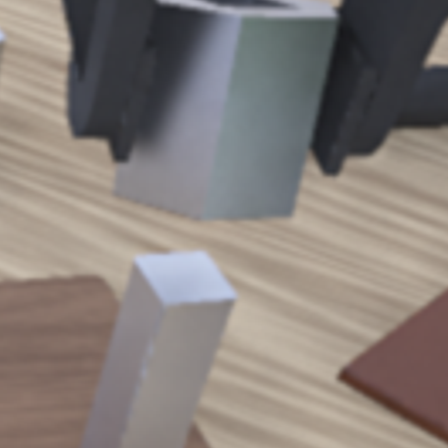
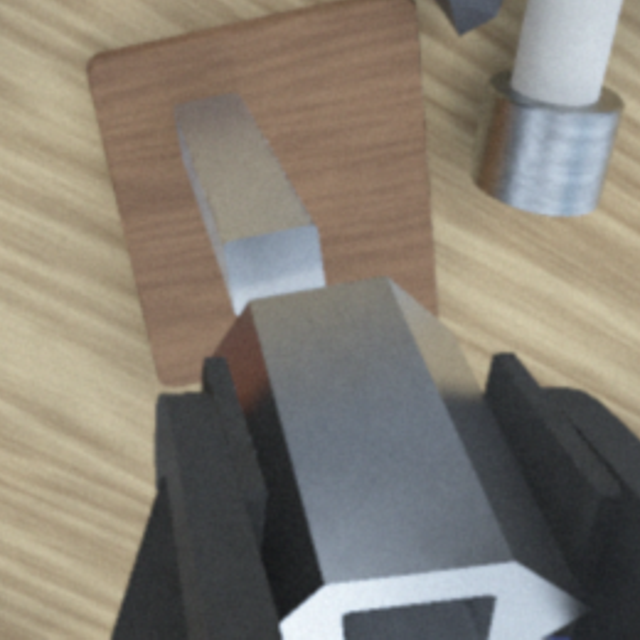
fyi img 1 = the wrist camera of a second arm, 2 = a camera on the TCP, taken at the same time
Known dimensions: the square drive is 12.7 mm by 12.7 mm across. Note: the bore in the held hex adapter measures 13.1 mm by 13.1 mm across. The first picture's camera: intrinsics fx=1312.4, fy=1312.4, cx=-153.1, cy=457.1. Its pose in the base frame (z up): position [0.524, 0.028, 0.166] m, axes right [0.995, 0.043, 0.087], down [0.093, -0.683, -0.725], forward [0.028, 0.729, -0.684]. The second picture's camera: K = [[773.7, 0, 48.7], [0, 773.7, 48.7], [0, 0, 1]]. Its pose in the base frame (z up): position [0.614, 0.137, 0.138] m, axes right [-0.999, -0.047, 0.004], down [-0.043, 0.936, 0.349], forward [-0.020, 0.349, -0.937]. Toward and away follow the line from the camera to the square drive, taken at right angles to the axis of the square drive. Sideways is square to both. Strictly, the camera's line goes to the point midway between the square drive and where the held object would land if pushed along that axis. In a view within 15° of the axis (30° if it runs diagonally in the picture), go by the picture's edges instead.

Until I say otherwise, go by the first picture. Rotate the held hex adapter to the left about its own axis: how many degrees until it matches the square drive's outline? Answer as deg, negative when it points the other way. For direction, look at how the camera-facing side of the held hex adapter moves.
2

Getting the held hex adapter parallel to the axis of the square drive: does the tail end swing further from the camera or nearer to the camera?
Nearer

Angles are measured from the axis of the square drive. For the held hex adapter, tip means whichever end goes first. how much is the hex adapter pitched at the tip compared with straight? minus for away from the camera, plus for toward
+14°

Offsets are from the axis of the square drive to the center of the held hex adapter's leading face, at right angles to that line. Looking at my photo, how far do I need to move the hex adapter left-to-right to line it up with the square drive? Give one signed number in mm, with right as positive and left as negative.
+1 mm

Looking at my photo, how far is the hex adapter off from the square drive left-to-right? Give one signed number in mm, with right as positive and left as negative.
-1 mm

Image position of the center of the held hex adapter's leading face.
[200, 194]

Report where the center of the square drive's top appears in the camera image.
[185, 276]

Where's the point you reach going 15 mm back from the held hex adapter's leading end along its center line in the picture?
[220, 92]

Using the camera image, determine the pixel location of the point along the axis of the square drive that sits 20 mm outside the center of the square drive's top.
[220, 165]

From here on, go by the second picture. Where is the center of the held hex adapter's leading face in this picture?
[322, 350]

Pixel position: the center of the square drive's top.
[275, 271]

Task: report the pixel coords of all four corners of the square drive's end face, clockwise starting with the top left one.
[222, 242], [316, 223], [326, 300], [236, 317]

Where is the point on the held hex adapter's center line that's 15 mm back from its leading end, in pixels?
[366, 481]

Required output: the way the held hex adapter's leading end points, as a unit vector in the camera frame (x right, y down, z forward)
[-0.02, -0.59, 0.81]

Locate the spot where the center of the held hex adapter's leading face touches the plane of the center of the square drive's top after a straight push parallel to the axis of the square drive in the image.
[286, 273]

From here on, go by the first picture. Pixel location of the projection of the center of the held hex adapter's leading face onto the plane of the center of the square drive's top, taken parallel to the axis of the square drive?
[175, 275]
